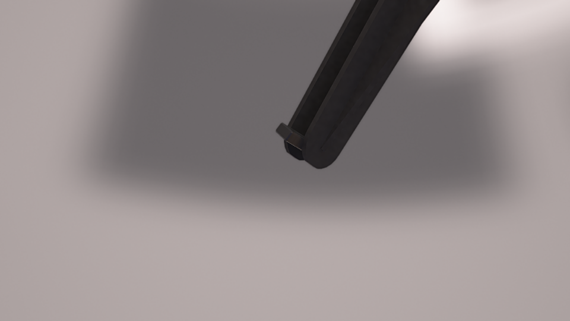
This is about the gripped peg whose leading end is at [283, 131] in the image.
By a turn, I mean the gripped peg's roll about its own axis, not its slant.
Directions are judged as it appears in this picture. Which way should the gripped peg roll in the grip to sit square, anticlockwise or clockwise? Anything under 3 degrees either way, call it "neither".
anticlockwise

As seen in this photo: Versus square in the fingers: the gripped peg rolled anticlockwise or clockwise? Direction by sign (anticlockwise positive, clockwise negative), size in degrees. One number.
-13
